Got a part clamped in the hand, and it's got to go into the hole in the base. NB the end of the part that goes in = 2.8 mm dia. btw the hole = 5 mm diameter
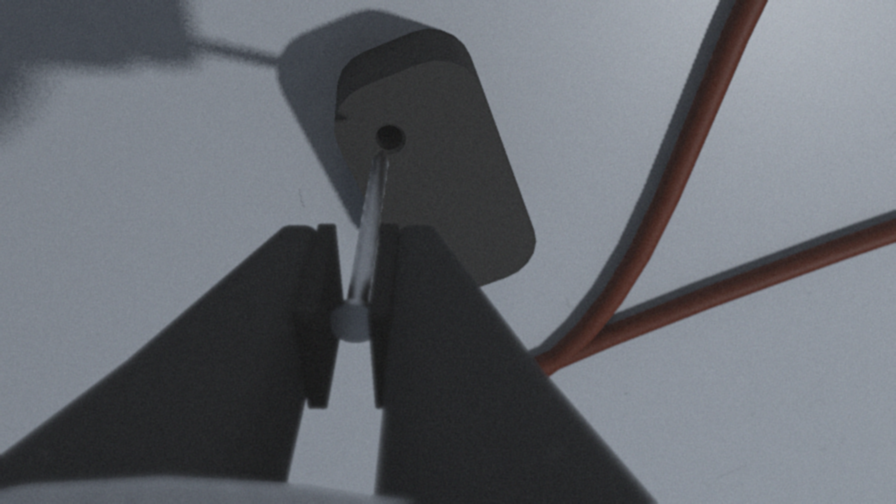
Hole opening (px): (389, 139)
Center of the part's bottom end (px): (382, 151)
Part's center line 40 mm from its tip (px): (358, 294)
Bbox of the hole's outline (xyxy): [375, 126, 402, 151]
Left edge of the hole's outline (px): (375, 139)
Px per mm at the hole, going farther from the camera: 4.9
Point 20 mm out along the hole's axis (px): (392, 191)
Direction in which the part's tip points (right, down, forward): [0.00, -0.57, 0.82]
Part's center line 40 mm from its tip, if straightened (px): (389, 289)
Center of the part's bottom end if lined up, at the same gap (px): (390, 163)
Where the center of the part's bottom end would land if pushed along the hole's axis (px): (380, 127)

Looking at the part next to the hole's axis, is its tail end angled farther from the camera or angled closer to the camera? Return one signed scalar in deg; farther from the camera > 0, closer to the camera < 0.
1

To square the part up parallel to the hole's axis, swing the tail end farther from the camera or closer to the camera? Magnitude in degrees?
Closer, 1°

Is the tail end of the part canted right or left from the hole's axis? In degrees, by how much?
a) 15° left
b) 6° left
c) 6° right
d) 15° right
b

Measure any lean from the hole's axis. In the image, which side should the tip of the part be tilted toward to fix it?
Left

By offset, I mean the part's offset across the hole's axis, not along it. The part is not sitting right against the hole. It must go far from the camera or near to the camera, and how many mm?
Far from the camera, by 2.3 mm.
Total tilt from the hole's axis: 6°
